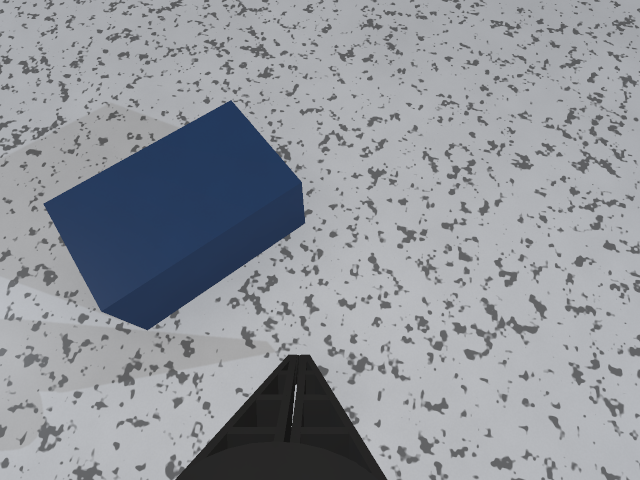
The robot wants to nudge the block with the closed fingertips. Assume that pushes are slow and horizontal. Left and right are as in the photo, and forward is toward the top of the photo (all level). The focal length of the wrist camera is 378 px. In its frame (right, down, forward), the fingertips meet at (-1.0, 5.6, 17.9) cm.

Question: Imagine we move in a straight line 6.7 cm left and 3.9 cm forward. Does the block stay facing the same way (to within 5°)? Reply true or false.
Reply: false

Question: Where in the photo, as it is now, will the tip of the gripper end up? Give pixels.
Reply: (170, 278)

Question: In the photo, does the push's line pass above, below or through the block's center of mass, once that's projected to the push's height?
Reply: Below it
